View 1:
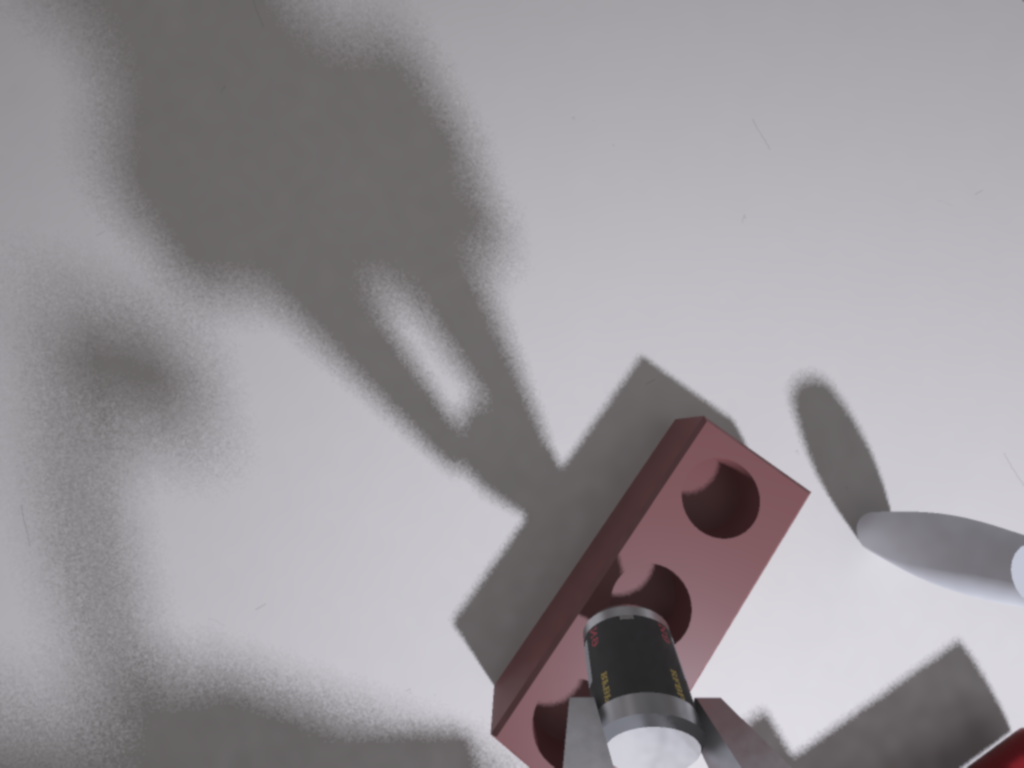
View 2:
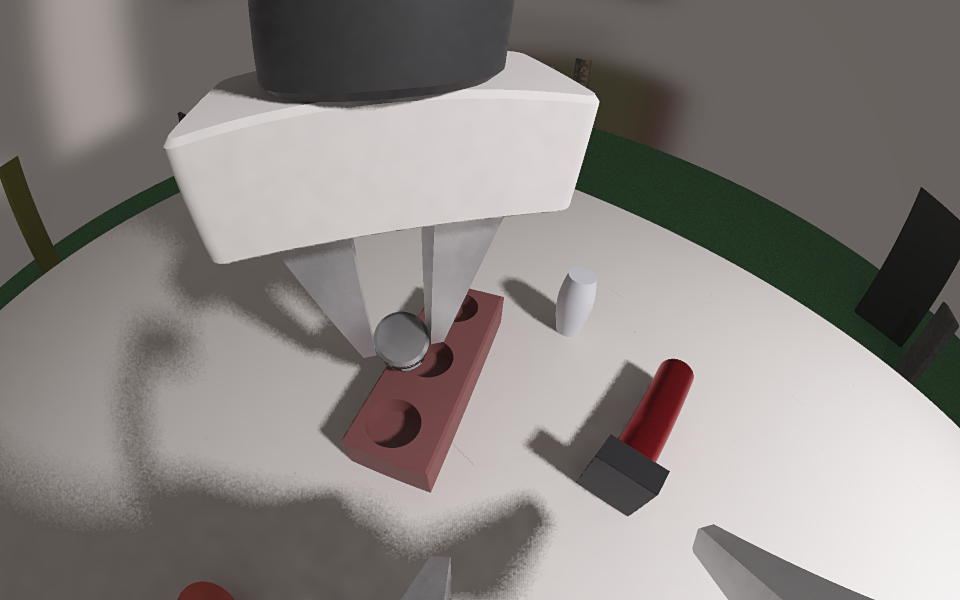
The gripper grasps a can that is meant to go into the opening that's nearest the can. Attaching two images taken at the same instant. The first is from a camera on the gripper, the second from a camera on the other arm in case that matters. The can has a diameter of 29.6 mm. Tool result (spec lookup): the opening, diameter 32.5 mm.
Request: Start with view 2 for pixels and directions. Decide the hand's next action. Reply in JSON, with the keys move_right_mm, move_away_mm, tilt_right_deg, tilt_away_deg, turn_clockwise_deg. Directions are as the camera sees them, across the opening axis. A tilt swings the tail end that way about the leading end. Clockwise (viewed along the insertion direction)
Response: {"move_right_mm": 15.0, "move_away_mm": 2.8, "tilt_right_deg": -1, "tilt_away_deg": 33, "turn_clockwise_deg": 0}
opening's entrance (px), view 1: [651, 606]
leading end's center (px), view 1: [624, 628]
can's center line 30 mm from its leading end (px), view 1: [648, 737]
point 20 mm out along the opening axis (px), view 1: [673, 633]
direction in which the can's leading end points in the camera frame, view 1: [0.05, -0.40, 0.91]
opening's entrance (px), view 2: [428, 357]
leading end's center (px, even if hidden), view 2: [403, 347]
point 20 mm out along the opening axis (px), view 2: [426, 336]
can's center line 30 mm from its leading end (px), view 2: [401, 339]
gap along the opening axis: 15.0 mm
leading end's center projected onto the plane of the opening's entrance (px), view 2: [405, 363]
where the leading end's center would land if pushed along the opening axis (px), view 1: [612, 609]
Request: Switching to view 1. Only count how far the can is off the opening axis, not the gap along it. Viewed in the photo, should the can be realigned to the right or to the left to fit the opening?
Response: Right
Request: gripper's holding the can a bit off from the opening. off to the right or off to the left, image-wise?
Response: to the left
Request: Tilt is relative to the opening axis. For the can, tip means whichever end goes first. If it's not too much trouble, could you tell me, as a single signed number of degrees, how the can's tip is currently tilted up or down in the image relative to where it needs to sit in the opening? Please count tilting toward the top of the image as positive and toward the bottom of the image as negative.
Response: +32°
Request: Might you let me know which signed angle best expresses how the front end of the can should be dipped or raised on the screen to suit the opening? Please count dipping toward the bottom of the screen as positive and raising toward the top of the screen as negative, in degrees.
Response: +32°
